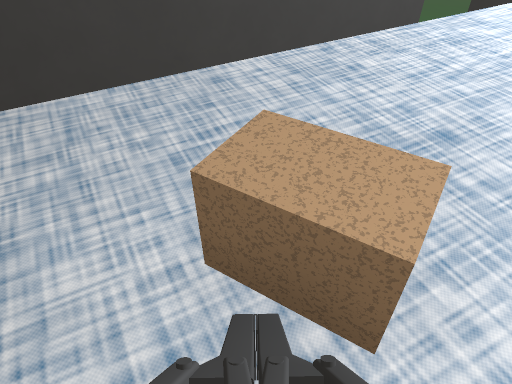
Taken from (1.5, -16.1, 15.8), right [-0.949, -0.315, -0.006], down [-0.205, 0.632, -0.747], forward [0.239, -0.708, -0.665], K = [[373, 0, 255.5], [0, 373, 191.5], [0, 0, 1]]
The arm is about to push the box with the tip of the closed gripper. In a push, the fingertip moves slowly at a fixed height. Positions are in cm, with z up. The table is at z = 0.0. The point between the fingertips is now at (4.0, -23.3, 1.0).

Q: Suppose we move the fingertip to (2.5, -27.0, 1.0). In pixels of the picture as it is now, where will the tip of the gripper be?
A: (309, 275)

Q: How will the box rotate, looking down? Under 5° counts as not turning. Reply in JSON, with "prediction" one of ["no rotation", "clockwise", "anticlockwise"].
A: {"prediction": "anticlockwise"}
